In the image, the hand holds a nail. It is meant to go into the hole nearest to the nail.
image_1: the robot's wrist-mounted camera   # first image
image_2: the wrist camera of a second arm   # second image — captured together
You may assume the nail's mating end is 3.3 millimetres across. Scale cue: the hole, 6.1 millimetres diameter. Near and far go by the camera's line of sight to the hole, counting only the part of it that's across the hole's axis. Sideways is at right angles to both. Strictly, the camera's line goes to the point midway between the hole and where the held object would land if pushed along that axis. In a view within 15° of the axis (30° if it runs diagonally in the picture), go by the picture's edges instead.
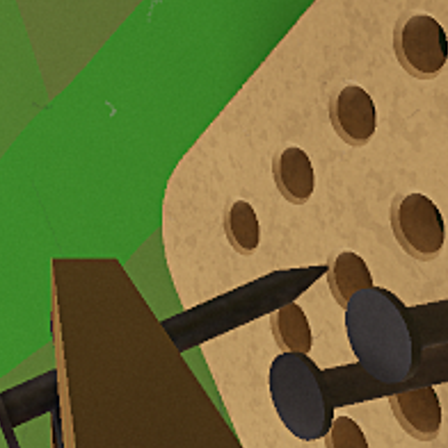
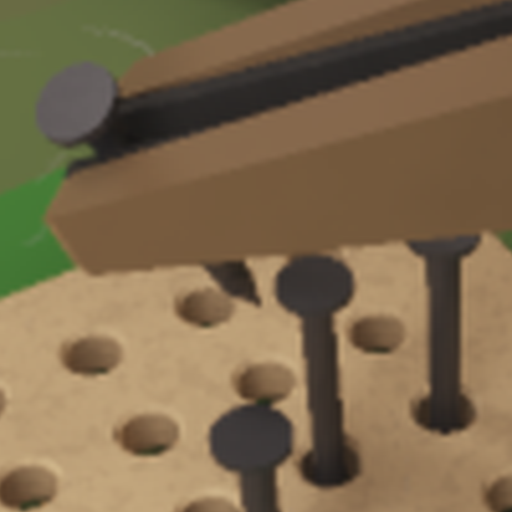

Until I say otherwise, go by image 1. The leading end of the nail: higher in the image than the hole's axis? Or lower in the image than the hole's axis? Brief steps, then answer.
Tip at (327, 267), hole at (416, 224)
Gap along the axis ≈ 12.7 mm
Pushed straight in, it lands at (425, 250)
Its miss has a component of 27.3 px down in the image
Scale that way ≈ 10.45 px/mm
Offset = 27.3 / 10.45 = 2.6 mm
Answer: Lower
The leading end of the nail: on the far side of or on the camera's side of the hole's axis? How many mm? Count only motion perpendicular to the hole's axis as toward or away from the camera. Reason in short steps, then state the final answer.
Image 1: tip at (327, 267), hole at (416, 224)
Image 2: tip at (259, 304), hole at (266, 378)
Let g be the gap along the axis, d the offset away from image 1's camera, and s the offset downward in image 1
s ≈ 2.6 mm
In image 1 it looks 9.2 mm out along the axis: 0.73 g + 0.69 d - 0.01 s = 9.2
In image 2 it looks 0.2 mm across the axis (right is positive): -1.0 d + 0.06 s = 0.2
Solving: g = 12.7 mm, d = 0.0 mm
Answer: 0.0 mm
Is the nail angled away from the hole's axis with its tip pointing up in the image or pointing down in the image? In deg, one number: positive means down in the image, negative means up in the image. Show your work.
Tip at (327, 267)
30 mm back along its center line: (50, 390)
If it were straight, that would be at (61, 313)
The difference has a component of 79.5 px down in the image
At about 11.77 px/mm, that's 79.5 / 11.77 = 6.8 mm
Its tail end leans asin(6.8 / 30) = 13° that way, so its tip points up in the image
Answer: -13
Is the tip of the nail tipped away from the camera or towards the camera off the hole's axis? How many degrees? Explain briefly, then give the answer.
If it were straight, the nail would be seen about 51° from end-on
It's seen about 74° from end-on
Its tail end leans 74 - 51 = 23° away from the camera, so its tip points towards the camera
Answer: 23 degrees towards
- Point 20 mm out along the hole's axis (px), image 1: (260, 249)
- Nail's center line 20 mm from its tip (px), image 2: (164, 200)
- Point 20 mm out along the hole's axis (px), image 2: (247, 229)
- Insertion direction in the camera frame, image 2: [0.05, 0.62, 0.78]
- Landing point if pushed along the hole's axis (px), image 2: (270, 396)
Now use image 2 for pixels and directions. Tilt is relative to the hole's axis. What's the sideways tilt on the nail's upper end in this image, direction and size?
Left, 21°
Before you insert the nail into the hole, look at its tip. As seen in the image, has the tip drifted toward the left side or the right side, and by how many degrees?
The right side, 21 degrees
